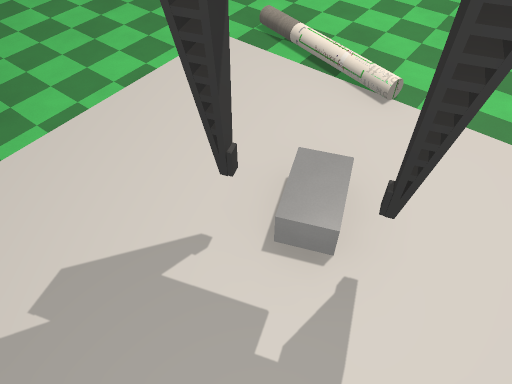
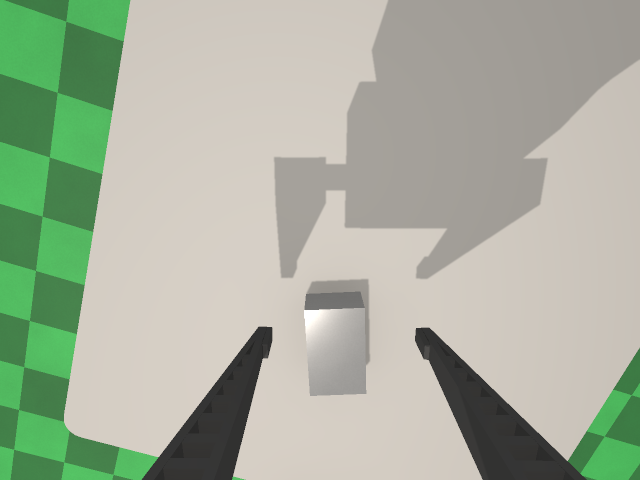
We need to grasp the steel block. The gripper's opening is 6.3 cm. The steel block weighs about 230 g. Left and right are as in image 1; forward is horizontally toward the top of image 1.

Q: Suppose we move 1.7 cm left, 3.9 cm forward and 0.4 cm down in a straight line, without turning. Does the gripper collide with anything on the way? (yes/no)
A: no
